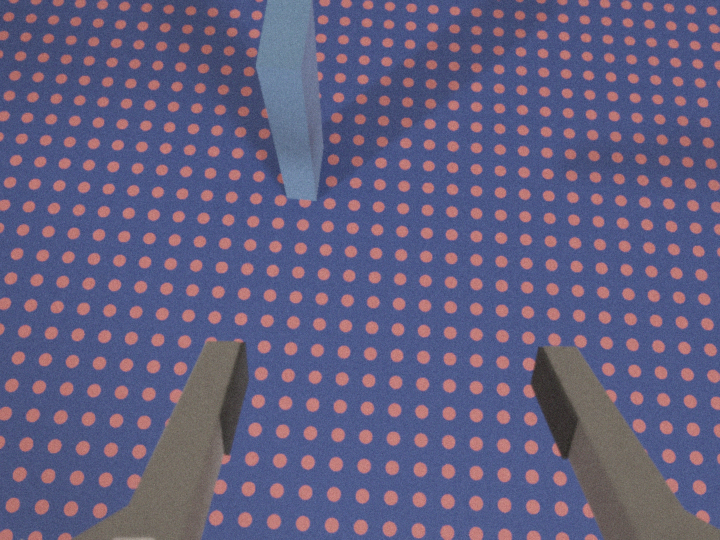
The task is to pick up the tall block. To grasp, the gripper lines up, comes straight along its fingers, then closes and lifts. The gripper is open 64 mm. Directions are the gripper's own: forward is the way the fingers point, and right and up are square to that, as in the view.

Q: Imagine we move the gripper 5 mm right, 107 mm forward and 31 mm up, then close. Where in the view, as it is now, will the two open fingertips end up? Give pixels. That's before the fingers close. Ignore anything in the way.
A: (305, 113) and (480, 117)

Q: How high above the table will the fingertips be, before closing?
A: 42 mm

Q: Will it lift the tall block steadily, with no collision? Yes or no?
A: No

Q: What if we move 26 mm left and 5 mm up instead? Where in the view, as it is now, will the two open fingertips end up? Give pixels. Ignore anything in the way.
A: (126, 339) and (421, 344)
